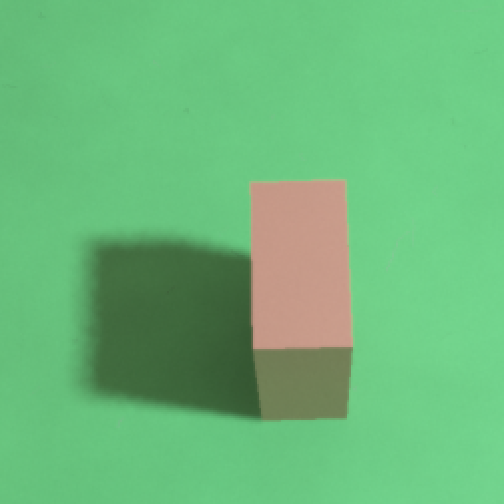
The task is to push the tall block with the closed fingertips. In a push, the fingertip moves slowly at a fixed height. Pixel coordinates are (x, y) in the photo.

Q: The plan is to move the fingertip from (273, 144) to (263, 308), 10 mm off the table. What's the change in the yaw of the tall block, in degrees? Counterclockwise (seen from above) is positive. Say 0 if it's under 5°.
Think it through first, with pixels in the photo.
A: In the photo, it goes mostly down.
The center of mass is at (301, 307). Projected to the push's height, it's at (302, 335).
The push's line passes left of the center of mass.
Pushing down, left of the center of mass, turns it counterclockwise.
Answer: 26
